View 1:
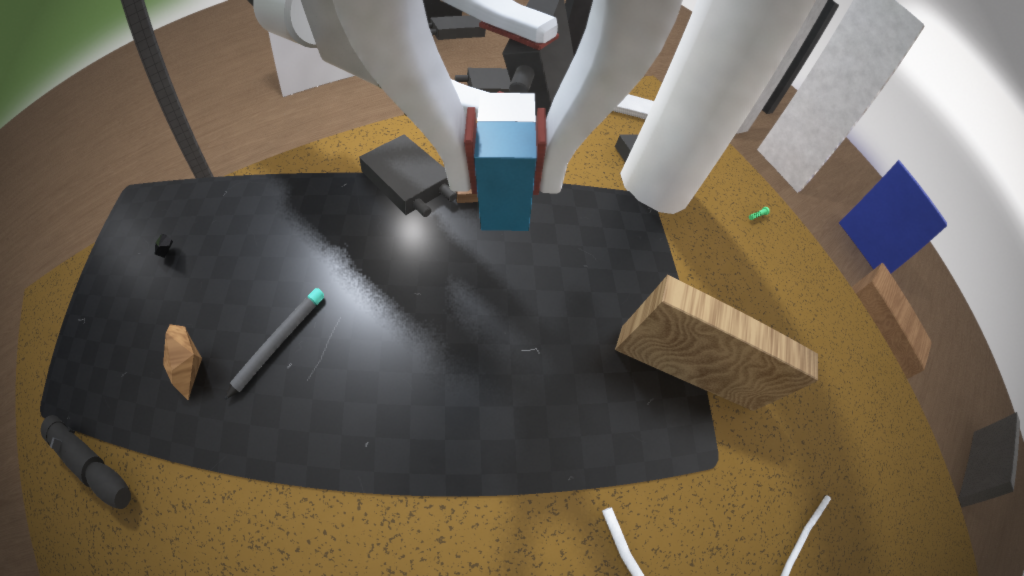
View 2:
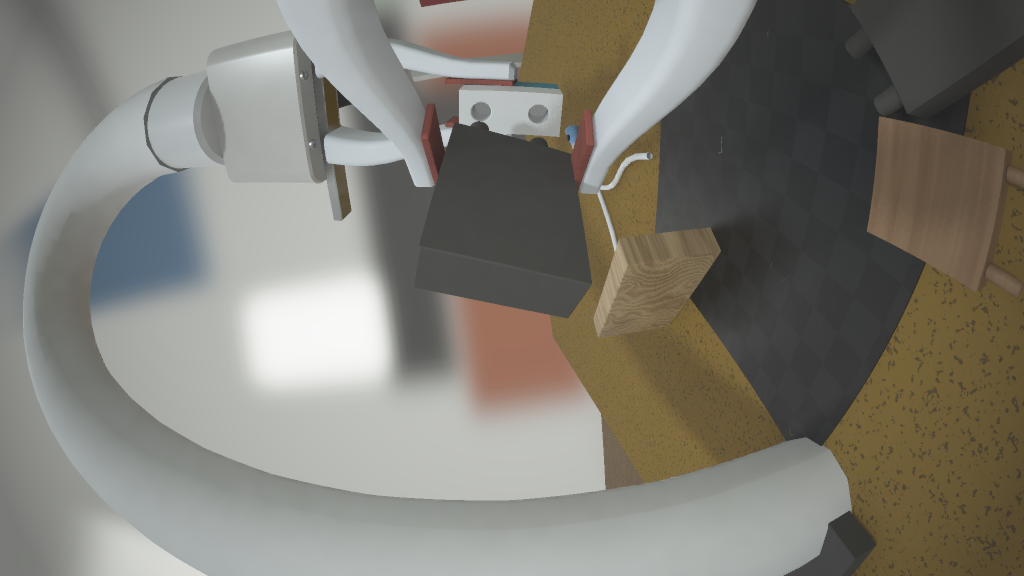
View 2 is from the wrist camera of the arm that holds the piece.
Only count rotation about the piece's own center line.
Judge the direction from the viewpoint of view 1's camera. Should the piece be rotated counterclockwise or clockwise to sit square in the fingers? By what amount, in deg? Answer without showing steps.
15° clockwise
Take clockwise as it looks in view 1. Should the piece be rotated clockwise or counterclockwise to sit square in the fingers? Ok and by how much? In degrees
15° clockwise
